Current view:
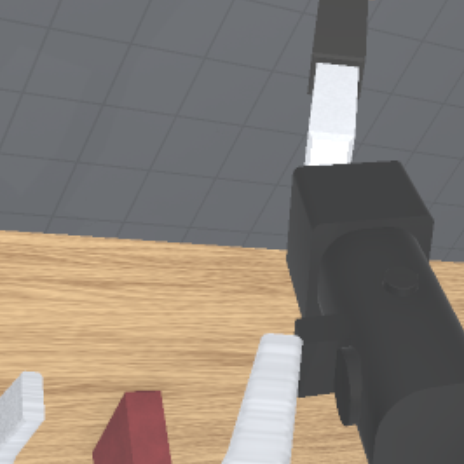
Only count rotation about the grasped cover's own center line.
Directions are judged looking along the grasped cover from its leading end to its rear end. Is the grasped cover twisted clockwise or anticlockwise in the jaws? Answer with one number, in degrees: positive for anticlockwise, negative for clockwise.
-2
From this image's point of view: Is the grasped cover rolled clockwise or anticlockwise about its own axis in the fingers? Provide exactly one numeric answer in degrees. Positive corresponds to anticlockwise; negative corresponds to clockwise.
2
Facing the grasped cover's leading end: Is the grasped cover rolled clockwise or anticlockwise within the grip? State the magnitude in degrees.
2° clockwise
